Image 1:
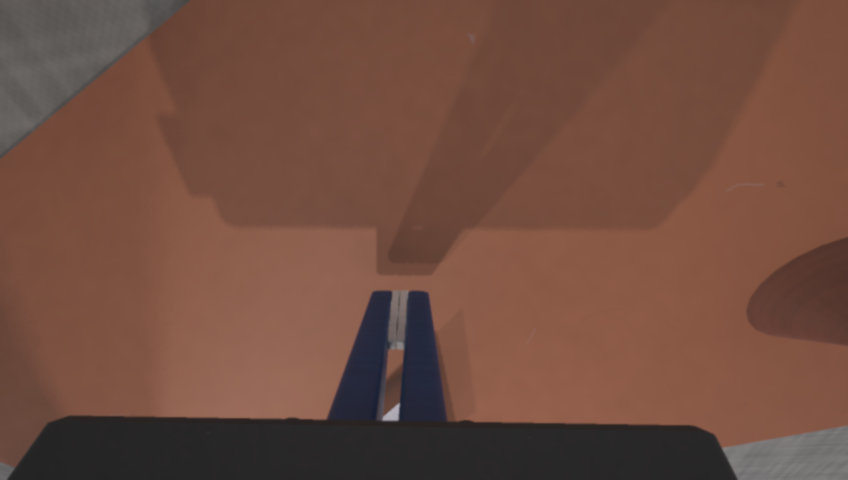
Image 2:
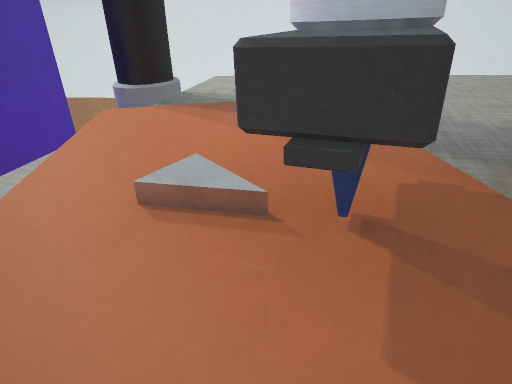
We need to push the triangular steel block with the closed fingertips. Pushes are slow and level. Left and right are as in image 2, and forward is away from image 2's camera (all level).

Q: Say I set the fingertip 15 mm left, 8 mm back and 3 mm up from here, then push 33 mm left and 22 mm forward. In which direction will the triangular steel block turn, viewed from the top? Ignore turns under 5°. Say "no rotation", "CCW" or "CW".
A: no rotation
